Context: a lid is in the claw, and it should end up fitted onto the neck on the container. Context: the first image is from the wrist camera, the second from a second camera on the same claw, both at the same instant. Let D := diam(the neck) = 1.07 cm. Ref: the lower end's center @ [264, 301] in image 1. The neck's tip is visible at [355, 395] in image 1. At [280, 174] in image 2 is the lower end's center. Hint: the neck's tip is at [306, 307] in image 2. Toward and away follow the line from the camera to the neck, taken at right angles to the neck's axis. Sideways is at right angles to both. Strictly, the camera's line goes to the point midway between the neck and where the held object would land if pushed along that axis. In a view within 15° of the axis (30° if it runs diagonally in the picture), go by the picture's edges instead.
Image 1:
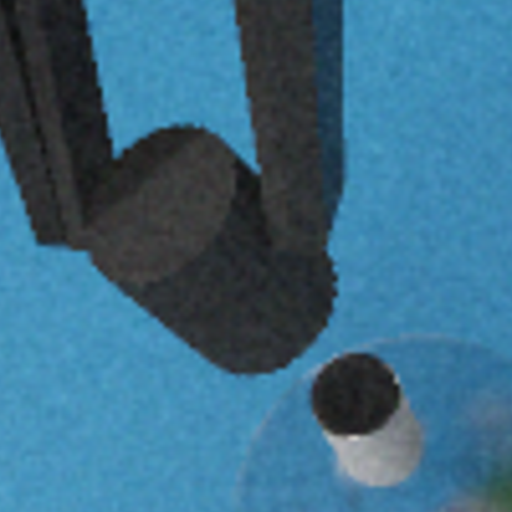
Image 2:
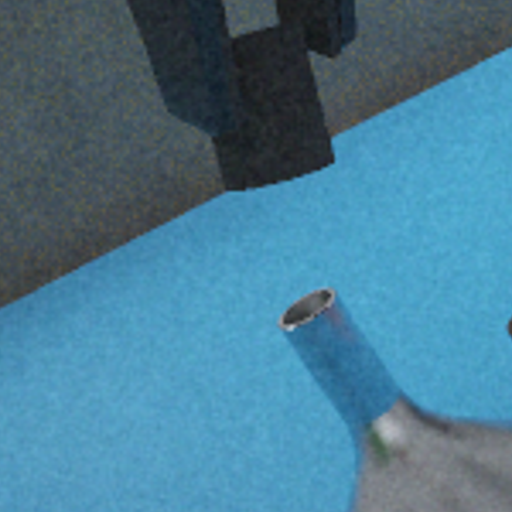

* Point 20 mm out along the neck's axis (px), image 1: [322, 331]
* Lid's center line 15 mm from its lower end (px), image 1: [192, 234]
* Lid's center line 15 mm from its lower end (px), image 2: [254, 77]
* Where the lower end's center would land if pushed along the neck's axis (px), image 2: [346, 281]
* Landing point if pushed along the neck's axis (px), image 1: [301, 366]

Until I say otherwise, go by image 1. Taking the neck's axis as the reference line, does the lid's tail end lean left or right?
Left

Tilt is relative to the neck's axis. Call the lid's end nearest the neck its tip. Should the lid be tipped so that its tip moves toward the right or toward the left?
Its tip should move toward the left.

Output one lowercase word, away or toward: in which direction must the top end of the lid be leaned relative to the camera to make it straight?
toward

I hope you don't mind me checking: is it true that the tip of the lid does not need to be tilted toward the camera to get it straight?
Yes

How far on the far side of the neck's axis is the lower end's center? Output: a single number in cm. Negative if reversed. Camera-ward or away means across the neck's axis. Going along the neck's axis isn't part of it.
0.63

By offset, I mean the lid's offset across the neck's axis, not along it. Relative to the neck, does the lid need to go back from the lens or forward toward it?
Forward toward the lens, 6.3 mm.

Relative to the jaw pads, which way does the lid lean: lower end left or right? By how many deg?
16° right
